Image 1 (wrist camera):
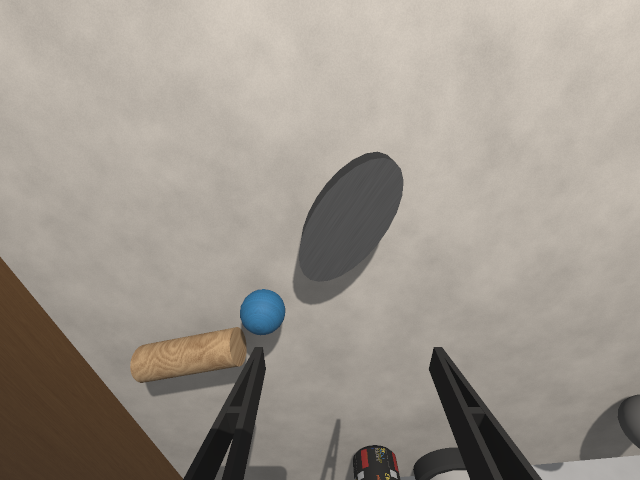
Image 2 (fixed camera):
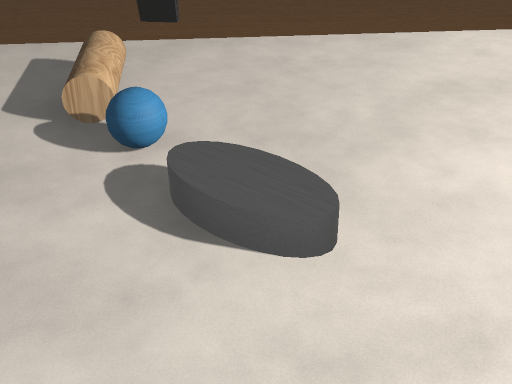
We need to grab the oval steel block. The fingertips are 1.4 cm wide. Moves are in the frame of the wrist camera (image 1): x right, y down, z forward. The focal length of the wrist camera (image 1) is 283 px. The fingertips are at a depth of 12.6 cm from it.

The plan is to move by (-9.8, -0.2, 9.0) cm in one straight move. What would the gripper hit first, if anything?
The ball
